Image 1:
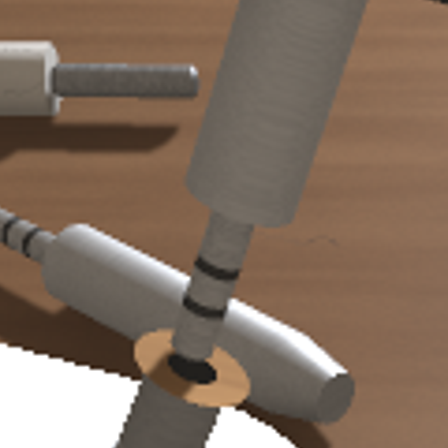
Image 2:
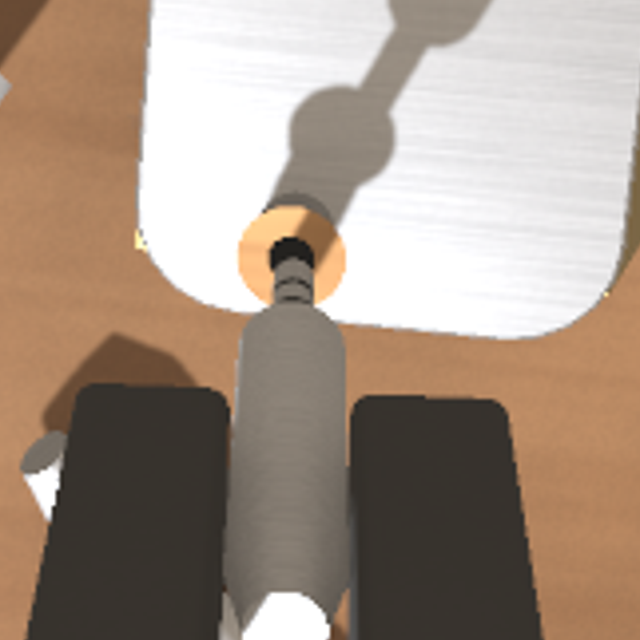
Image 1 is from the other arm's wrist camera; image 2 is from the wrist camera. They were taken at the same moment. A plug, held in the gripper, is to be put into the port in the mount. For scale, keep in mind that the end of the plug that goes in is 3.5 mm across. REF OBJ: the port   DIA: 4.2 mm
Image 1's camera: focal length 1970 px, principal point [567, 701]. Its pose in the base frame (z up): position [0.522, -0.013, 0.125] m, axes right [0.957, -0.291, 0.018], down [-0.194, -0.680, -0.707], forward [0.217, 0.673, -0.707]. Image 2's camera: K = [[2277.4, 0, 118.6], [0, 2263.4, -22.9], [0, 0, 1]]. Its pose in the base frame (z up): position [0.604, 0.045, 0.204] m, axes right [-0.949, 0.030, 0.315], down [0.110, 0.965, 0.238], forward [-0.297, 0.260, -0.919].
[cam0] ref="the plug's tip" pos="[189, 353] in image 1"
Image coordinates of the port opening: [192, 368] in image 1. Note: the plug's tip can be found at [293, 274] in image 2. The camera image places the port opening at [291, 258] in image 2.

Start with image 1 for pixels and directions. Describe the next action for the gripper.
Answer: Swing the plug's back end 4 degrees right and 5 degrees toward the camera, pivoting on its tip. Move the plug 0.0007 m right and 0.0011 m toward the camera. Then slide it straight in.
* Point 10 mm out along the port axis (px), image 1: [234, 267]
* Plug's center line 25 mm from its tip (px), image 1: [282, 65]
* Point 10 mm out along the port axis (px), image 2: [285, 299]
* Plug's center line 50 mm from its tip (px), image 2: [285, 600]
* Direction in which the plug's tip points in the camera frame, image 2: [0.08, -0.32, 0.94]
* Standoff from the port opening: 0.0006 m
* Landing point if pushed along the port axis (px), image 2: [293, 272]
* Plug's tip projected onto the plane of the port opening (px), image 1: [187, 358]
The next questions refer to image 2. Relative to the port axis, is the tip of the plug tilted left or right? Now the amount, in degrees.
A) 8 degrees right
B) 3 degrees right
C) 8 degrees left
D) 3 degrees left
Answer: D
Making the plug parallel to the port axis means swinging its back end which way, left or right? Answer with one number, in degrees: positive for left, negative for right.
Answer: 3
